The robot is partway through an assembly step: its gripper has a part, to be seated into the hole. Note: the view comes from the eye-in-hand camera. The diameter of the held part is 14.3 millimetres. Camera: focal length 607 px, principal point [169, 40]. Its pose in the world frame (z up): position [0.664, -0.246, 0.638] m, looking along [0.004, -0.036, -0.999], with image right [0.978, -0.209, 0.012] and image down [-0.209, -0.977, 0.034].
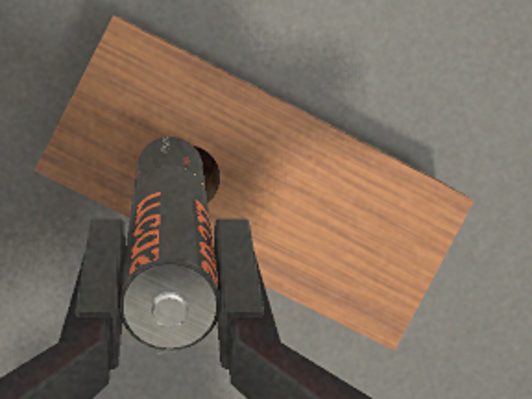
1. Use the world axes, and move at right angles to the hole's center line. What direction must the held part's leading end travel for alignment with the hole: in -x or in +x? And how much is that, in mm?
3.2 mm +x
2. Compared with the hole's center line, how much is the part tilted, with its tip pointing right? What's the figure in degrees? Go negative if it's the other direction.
+1
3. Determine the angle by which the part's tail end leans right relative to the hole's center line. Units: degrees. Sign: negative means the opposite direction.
-1
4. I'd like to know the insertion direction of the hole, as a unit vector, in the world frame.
[0.00, 0.00, -1.00]
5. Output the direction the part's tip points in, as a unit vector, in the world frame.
[0.04, 0.14, -0.99]
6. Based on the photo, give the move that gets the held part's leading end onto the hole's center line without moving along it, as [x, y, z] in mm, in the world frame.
[3.2, -3.4, 0.0]
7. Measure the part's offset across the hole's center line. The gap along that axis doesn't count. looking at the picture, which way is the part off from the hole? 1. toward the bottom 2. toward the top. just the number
2
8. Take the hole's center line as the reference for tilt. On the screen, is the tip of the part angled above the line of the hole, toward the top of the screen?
Yes
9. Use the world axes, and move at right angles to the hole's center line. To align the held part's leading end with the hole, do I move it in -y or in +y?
-y
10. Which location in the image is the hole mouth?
[187, 177]
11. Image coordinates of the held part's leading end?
[169, 167]
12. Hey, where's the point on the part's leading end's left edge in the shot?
[137, 167]
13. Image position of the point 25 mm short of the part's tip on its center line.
[169, 221]
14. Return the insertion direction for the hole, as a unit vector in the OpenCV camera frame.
[-0.01, -0.03, 1.00]
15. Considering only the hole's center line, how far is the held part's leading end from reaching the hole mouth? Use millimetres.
Hard to tell from nearly end-on: probably 0 to 9 mm. A look from the side would help.
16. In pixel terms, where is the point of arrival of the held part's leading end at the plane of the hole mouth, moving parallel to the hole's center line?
[169, 165]
